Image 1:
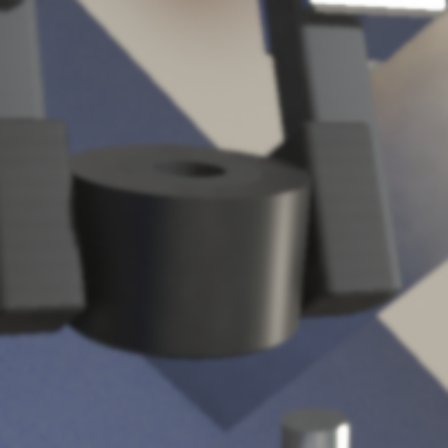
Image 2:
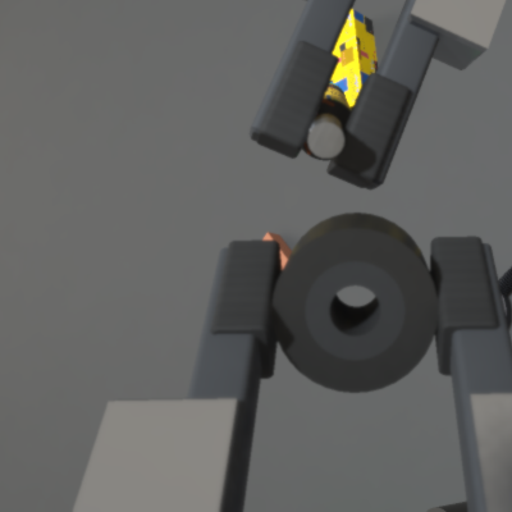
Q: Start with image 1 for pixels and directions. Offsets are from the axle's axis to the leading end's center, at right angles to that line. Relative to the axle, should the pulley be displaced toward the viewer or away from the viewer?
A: Toward the viewer

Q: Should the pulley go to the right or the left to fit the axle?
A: It should go to the right.

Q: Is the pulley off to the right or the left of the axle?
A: It's off to the left.

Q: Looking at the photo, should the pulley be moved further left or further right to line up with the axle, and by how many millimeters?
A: Further right, 16.3 mm

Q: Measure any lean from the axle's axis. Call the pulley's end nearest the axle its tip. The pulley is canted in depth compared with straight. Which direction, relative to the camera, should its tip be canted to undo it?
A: Toward the camera

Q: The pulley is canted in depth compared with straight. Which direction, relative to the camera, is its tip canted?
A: Away from the camera

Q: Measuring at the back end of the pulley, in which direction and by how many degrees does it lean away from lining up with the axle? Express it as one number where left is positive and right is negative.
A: -4°

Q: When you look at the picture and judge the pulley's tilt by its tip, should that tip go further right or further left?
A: The tip should go further right.

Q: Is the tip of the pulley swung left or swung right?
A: It's swung left.
